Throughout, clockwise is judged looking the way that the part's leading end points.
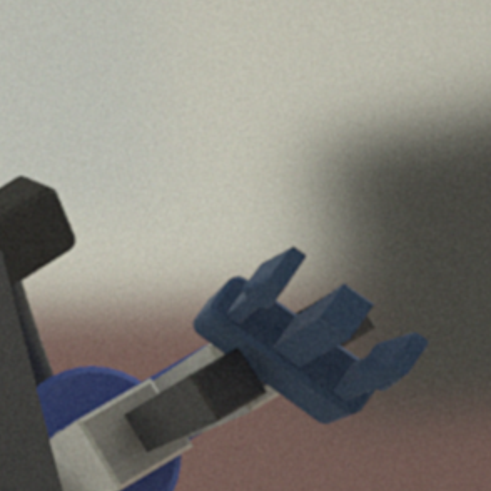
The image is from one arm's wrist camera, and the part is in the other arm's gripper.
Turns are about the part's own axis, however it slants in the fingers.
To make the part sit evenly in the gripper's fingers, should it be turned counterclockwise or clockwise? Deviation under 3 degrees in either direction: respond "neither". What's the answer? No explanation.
Counterclockwise
